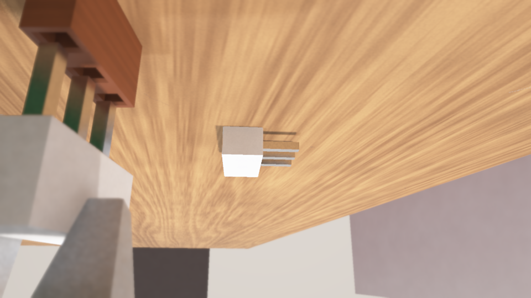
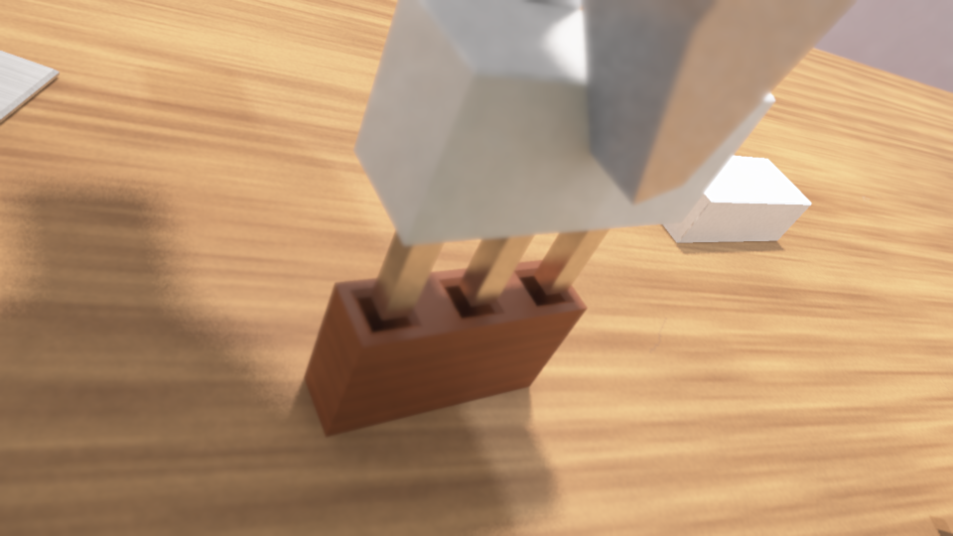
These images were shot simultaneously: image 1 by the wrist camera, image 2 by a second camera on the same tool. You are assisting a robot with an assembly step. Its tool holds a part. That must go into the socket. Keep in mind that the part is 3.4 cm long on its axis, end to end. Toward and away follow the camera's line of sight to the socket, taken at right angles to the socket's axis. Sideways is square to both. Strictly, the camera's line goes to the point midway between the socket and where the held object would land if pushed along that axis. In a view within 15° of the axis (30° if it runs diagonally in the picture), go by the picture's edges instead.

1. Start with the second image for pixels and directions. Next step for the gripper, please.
It's lined up and straight, so guide it straight in.

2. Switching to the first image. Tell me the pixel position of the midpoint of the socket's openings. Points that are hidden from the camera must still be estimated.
(87, 75)

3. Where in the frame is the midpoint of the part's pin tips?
(84, 80)

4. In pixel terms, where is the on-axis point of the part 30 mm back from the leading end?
(58, 215)

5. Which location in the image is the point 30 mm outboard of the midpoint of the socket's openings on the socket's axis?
(63, 209)

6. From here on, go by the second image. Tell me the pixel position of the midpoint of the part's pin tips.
(477, 293)

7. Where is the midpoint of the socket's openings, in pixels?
(471, 296)

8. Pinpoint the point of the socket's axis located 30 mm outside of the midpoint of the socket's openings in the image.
(581, 94)

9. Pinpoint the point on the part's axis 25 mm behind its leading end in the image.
(566, 129)

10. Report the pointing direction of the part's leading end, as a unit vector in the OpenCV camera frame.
[-0.36, 0.68, 0.64]

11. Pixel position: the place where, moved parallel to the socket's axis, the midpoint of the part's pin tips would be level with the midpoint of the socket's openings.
(473, 299)

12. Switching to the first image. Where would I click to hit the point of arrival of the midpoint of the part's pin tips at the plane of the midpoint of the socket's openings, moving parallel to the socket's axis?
(85, 75)
